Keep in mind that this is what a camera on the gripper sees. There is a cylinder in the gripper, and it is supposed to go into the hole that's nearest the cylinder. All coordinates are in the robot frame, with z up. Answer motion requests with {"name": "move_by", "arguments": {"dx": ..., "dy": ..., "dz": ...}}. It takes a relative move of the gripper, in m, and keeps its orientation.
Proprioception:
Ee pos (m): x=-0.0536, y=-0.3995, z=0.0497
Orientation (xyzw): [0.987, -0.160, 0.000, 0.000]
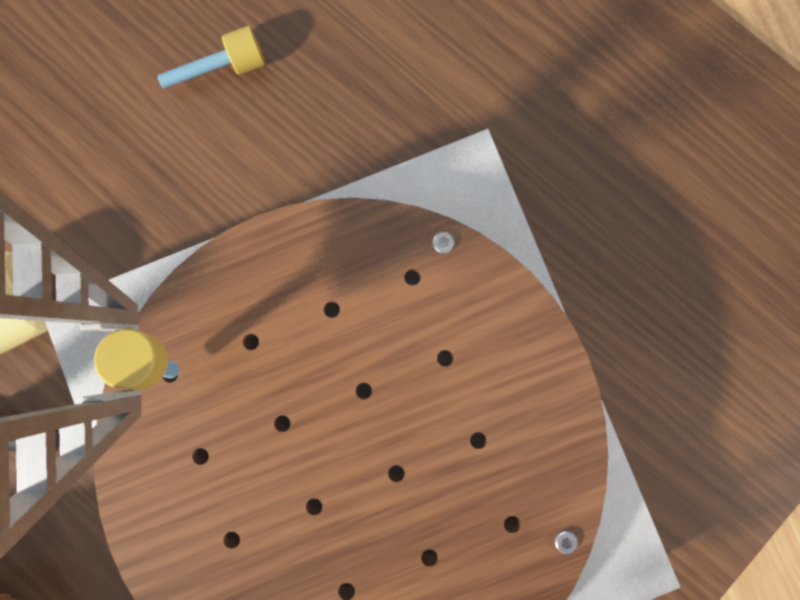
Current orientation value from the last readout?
[0.987, -0.160, 0.000, 0.000]
